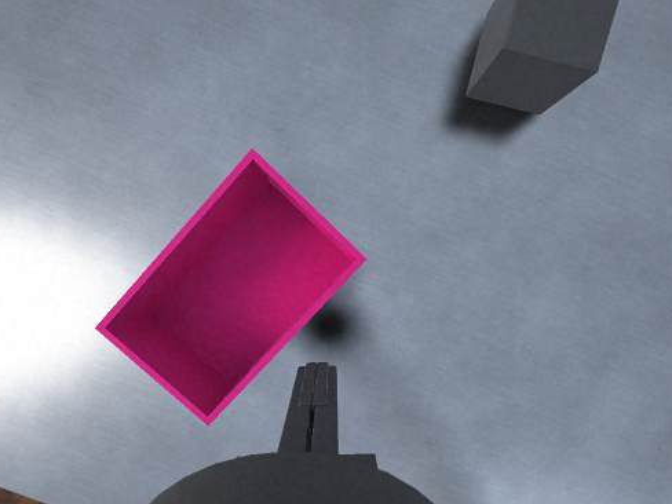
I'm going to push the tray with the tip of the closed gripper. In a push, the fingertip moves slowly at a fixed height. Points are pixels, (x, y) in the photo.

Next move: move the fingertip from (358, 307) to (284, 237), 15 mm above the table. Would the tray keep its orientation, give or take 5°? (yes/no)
no
